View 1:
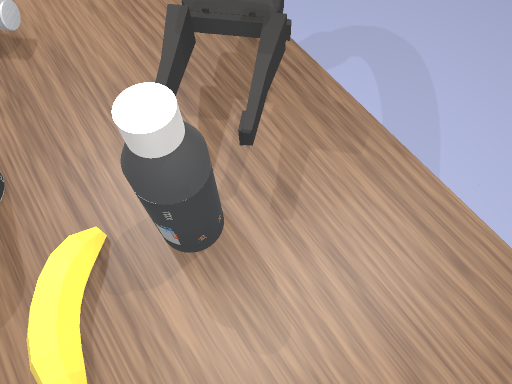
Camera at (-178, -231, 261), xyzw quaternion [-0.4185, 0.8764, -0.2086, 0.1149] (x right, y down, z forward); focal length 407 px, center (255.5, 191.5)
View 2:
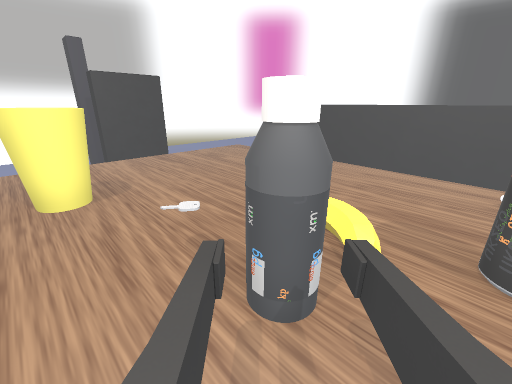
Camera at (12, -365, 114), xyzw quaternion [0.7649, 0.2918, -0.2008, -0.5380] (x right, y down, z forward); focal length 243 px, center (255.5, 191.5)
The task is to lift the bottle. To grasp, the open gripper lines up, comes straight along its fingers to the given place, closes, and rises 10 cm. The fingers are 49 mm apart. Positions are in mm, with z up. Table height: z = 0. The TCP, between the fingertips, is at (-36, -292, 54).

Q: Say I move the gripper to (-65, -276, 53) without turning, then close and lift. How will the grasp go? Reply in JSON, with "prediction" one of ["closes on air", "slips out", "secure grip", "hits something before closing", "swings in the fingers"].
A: {"prediction": "hits something before closing"}

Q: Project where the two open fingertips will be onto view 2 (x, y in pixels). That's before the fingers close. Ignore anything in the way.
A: (211, 223) and (302, 222)

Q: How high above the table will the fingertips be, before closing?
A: 53 mm
